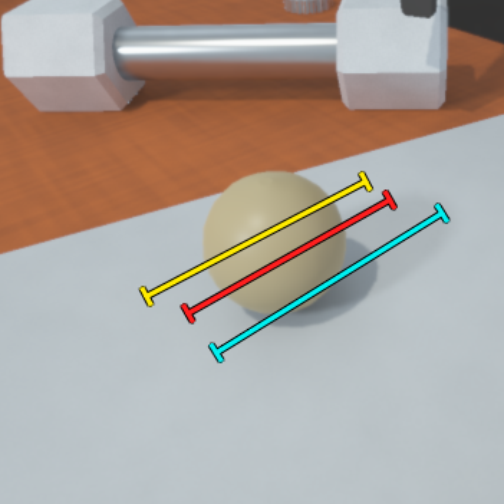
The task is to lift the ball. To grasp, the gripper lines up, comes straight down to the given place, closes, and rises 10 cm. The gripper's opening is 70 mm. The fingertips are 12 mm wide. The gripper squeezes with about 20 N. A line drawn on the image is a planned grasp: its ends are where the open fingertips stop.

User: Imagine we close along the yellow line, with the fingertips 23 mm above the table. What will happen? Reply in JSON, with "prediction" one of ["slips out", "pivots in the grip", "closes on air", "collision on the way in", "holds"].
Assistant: {"prediction": "holds"}
